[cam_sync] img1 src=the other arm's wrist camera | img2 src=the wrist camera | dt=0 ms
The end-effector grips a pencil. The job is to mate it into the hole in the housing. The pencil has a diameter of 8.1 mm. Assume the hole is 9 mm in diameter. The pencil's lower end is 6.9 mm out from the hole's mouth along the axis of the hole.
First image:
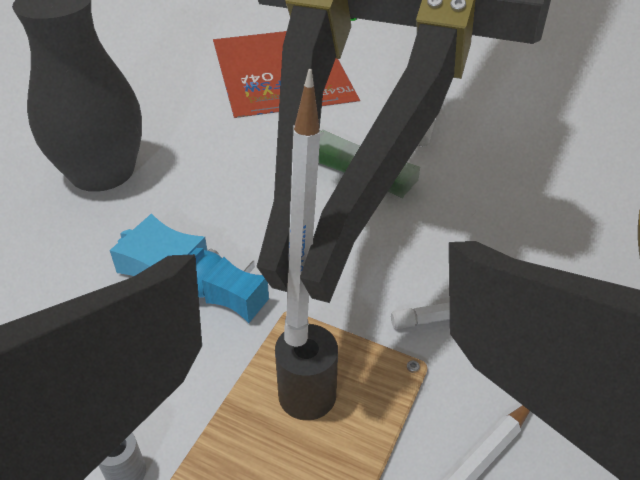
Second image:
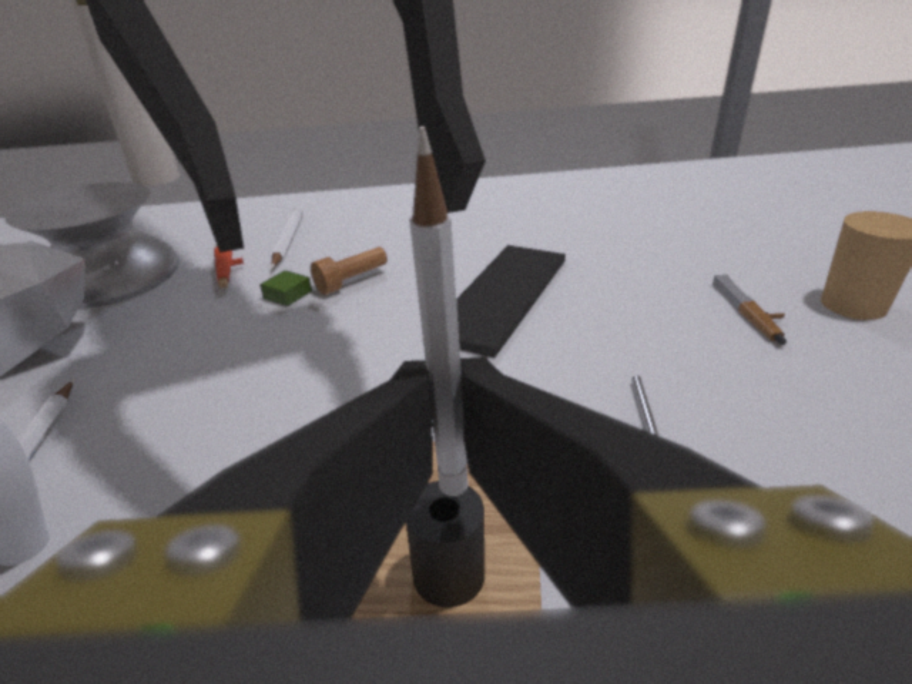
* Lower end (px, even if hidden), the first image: [295, 339]
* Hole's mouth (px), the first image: [306, 348]
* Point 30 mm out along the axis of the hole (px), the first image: [305, 294]
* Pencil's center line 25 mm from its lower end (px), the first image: [298, 287]
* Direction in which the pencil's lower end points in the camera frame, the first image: [-0.06, 0.78, 0.62]
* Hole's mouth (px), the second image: [444, 509]
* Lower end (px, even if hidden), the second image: [453, 486]
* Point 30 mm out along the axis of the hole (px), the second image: [438, 430]
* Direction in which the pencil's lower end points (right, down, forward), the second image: [0.07, 0.76, 0.65]
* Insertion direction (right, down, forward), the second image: [0.05, 0.83, 0.56]
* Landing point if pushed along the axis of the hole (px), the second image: [454, 502]
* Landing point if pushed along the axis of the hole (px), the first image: [296, 351]
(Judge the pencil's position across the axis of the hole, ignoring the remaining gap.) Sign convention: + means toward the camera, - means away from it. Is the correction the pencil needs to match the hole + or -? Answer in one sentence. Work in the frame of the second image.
The correction is +.
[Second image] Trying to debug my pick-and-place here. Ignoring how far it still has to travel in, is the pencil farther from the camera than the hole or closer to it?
Farther
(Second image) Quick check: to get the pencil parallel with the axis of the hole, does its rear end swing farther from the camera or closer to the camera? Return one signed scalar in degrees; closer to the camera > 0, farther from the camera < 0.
-6
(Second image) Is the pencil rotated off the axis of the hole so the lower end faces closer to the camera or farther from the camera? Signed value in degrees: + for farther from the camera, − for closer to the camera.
6
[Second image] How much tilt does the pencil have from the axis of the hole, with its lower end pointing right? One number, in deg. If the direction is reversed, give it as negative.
1
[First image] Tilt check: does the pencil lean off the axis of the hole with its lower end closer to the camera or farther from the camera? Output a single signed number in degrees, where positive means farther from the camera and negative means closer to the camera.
-5
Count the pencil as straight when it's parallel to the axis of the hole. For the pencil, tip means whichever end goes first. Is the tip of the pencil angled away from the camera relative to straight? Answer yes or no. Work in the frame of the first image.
no
